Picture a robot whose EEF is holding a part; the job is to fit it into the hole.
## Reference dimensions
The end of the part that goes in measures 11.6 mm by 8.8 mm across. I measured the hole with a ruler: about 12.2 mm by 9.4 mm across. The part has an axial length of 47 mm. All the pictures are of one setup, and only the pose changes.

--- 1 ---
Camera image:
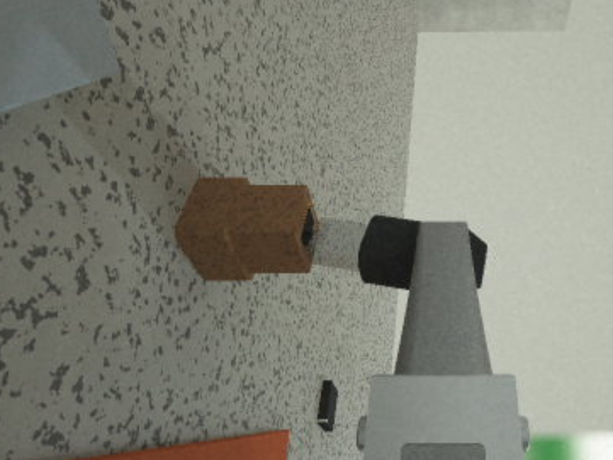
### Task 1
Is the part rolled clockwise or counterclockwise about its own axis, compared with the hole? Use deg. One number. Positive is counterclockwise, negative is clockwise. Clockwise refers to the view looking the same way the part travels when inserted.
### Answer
0

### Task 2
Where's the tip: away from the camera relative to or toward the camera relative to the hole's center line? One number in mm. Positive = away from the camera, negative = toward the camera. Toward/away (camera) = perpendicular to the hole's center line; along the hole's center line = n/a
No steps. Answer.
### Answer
3.1

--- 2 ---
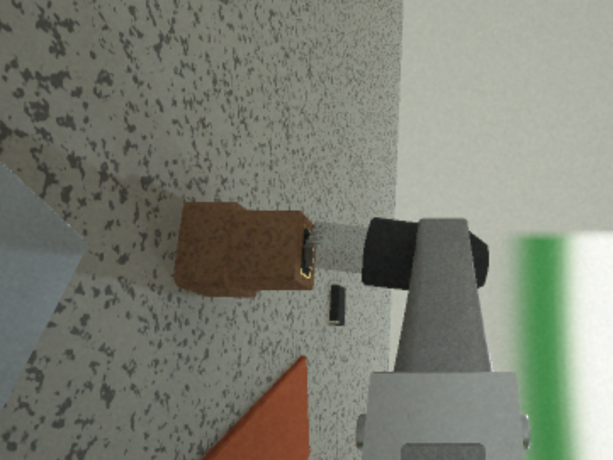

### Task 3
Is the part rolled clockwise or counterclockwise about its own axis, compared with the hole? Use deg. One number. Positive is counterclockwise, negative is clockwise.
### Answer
-38

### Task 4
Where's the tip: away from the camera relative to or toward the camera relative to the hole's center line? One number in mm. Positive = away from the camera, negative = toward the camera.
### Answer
-0.2

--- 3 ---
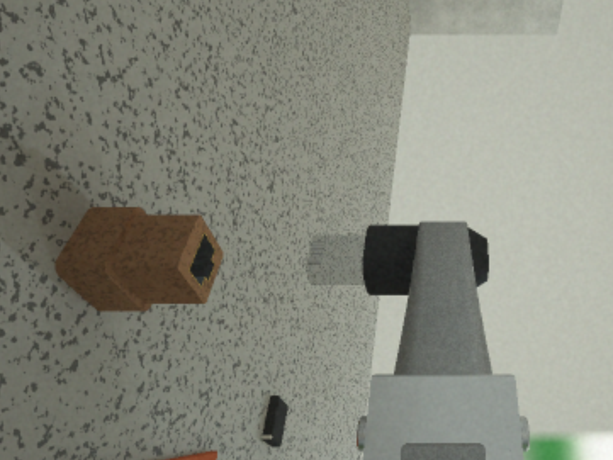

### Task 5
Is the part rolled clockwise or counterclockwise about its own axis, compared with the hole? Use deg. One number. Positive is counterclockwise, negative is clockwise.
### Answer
0

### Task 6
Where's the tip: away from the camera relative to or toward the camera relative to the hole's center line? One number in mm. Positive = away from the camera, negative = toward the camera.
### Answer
0.0

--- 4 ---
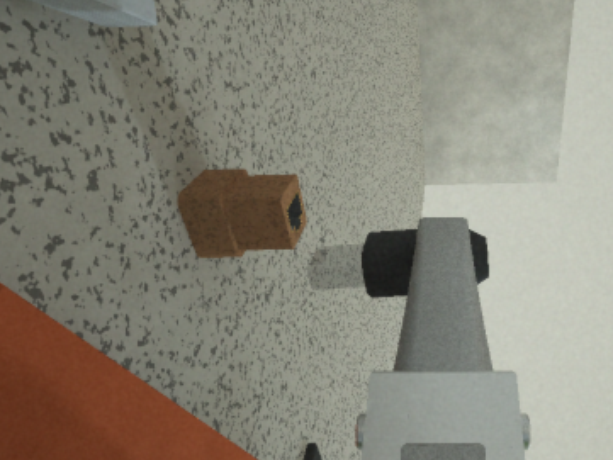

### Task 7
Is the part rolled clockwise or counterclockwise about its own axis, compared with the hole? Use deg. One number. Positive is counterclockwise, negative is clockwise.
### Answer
-3

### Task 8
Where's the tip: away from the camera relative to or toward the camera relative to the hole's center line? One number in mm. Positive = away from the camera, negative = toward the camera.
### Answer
-16.4

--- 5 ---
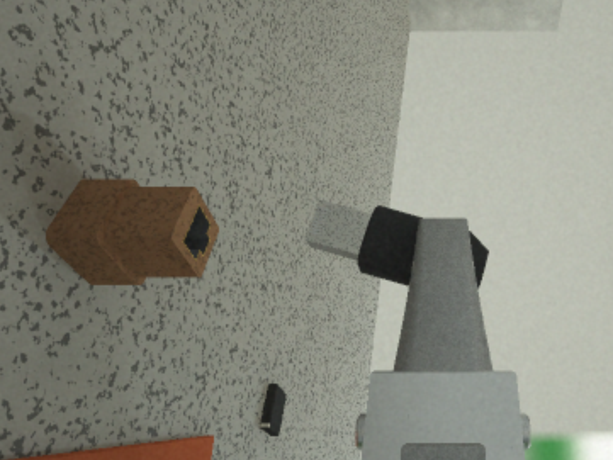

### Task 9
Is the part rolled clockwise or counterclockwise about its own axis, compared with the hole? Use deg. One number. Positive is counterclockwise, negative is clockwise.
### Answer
21

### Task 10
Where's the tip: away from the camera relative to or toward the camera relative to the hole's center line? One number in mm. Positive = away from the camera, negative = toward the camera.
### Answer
3.2

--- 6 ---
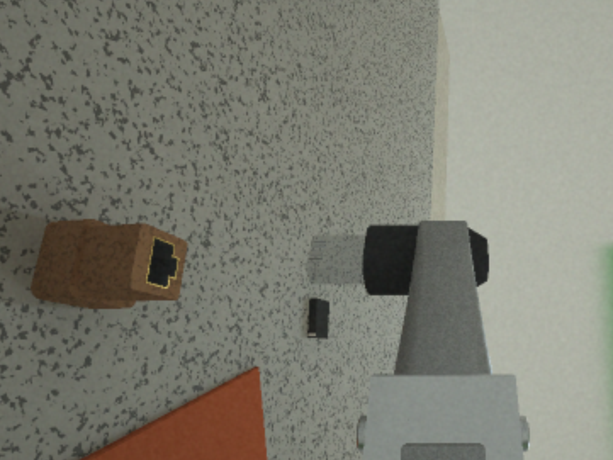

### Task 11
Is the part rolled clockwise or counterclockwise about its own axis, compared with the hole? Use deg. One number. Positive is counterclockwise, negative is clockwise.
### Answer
-26

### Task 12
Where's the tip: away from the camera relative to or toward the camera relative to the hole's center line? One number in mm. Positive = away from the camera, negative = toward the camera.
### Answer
4.1
